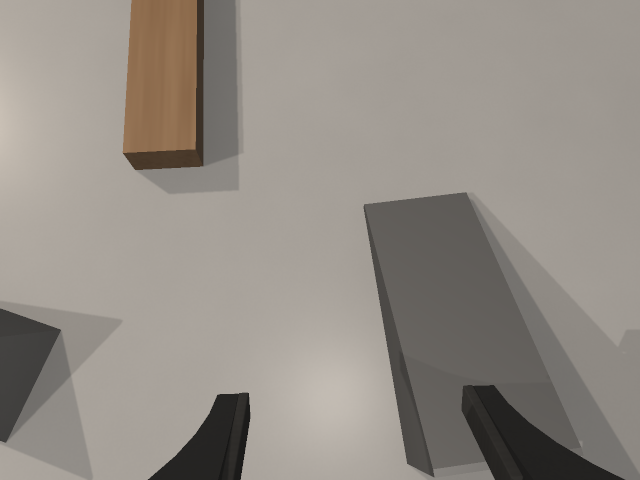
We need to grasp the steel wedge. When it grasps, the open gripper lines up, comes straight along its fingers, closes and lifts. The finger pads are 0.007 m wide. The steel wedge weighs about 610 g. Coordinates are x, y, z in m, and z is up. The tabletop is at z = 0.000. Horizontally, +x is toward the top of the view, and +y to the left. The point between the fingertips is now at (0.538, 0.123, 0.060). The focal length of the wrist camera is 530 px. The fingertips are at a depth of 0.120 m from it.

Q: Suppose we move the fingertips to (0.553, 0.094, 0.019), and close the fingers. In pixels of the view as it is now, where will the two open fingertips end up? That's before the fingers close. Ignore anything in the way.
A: (360, 355) and (514, 351)

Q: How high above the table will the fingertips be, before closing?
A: 0.019 m

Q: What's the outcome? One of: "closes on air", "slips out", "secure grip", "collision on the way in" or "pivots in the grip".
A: collision on the way in

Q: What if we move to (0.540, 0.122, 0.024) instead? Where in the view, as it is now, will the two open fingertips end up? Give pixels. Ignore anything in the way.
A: (267, 399) and (431, 394)

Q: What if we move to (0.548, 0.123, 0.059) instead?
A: (252, 358) and (457, 351)

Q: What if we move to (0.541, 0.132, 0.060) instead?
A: (211, 390) and (421, 383)

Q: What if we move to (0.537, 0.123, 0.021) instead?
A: (264, 409) and (426, 404)
